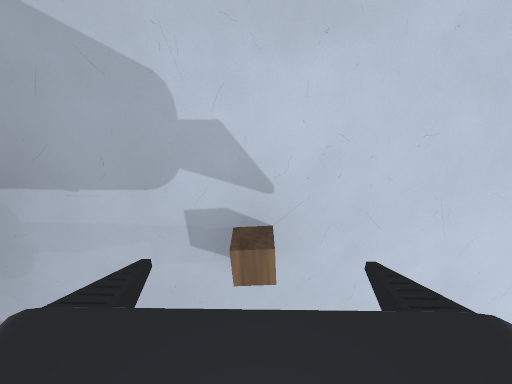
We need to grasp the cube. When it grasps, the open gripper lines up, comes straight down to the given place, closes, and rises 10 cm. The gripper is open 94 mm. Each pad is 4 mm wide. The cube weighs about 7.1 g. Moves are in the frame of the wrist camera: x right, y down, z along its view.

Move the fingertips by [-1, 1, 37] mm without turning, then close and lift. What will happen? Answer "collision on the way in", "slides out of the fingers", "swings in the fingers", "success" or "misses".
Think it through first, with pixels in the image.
Open fingertips: [174, 247] and [337, 249]
Their height above the table: 5 mm
Way in: clear.
The fingers overlap it by 18 mm from their tips.
Width at the pads: 22 mm
Once gripped, the pads press on it head-on.
Weight: about 7.1 g
Center of mass: [254, 254], 1 mm horizontally from the middle of where it's gripped
The pads can hold that.
Answer: success
